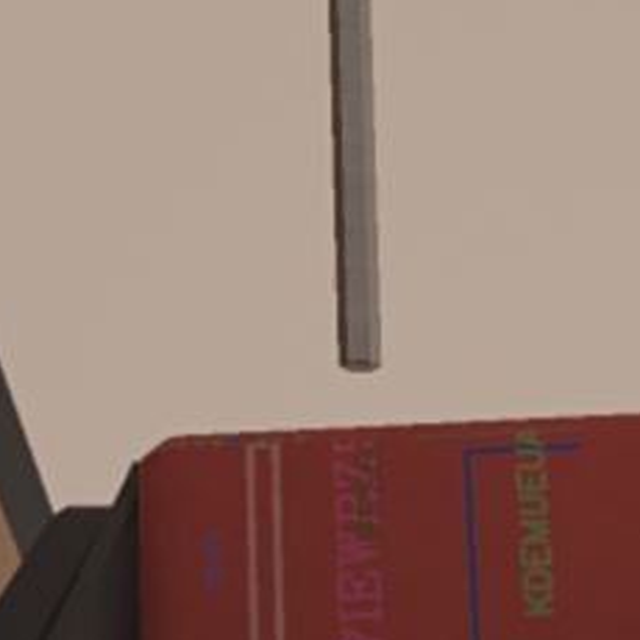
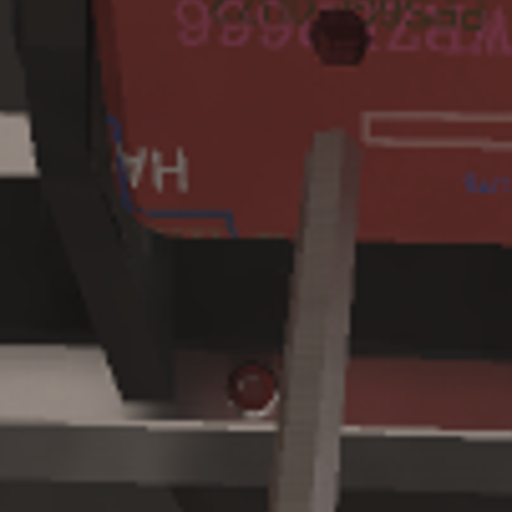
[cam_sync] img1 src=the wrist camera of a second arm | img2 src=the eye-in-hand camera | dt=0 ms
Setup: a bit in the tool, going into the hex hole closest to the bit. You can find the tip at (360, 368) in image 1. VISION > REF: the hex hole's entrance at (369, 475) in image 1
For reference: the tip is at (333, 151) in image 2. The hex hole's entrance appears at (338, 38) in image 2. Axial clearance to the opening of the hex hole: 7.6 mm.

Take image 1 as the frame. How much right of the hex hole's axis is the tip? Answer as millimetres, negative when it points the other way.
-0.4

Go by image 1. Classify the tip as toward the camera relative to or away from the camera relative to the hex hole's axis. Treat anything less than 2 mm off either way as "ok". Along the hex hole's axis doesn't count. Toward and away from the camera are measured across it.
toward

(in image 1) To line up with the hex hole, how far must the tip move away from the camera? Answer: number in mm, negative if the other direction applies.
3.7

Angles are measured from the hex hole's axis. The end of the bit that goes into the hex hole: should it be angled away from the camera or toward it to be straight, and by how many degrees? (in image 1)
Toward the camera, 5°

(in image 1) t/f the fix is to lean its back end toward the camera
false

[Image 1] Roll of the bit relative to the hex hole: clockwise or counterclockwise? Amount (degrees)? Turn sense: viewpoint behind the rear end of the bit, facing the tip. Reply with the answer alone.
counterclockwise, 6 deg
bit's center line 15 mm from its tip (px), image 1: (354, 183)
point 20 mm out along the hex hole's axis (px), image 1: (360, 243)
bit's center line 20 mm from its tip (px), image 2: (316, 342)
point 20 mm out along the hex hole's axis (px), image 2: (312, 181)
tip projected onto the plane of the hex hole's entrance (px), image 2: (342, 99)
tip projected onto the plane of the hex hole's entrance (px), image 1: (363, 461)

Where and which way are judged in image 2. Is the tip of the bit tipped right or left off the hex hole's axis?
left

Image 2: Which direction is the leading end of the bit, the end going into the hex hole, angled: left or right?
left

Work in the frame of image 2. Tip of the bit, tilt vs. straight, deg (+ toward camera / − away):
5°

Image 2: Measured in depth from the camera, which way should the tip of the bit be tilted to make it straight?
Away from the camera
